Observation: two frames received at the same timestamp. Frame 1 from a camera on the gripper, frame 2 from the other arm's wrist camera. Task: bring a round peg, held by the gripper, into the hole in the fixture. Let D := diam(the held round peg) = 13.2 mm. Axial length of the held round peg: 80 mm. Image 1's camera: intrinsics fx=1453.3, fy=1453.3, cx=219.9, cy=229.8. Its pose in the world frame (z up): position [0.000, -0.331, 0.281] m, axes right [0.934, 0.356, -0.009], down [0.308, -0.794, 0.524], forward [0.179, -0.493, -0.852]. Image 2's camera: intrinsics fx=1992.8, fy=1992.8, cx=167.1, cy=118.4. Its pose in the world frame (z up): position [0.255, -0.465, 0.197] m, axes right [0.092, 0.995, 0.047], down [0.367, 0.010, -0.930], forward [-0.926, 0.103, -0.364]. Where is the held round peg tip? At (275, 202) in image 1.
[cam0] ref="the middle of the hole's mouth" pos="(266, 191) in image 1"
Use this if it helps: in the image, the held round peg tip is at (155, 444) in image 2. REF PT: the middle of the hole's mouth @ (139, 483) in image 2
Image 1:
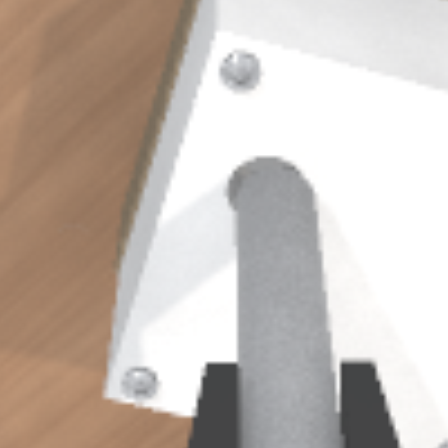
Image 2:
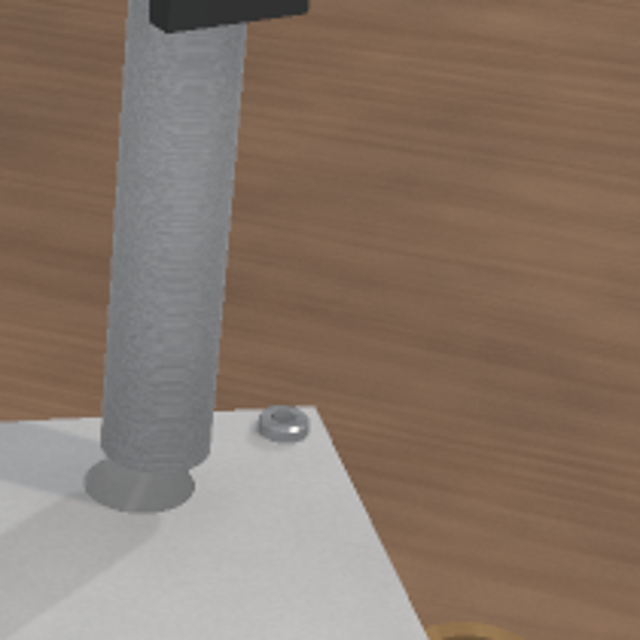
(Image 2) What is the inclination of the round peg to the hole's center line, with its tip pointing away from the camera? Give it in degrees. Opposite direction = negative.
0
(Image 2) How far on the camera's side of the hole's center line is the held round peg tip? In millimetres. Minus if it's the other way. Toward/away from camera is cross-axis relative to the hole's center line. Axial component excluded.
0.7
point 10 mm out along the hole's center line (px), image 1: (267, 222)
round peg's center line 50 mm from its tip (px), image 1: (286, 384)
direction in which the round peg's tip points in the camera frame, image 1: [0.00, -0.51, 0.86]
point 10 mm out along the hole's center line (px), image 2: (142, 410)
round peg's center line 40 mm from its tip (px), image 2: (178, 133)
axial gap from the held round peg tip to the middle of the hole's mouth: 5.8 mm
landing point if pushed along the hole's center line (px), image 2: (153, 486)
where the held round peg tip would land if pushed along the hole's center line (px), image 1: (274, 184)
